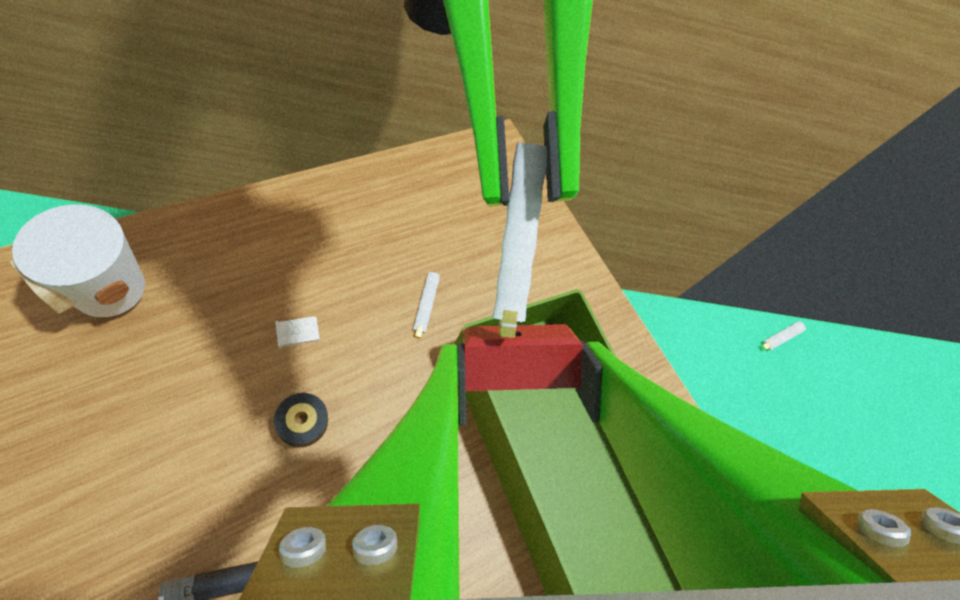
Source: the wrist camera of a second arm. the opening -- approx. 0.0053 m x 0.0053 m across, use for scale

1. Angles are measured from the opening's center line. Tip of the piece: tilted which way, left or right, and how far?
7° to the left

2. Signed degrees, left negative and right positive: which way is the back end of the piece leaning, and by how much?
+7°

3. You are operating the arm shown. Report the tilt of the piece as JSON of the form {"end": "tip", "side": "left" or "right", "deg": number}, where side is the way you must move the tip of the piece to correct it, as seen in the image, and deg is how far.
{"end": "tip", "side": "right", "deg": 7}

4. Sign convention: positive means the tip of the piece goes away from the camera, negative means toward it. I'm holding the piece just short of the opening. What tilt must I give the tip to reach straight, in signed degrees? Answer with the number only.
4

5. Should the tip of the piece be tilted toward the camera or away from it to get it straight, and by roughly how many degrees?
Away from the camera, 4°

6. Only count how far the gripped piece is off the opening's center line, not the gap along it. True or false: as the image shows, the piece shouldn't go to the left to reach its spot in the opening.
True

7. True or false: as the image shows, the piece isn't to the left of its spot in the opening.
False

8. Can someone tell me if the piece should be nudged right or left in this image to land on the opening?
It should be nudged right.

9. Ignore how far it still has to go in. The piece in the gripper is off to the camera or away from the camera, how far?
To the camera, 10 mm.

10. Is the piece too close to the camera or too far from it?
Too close
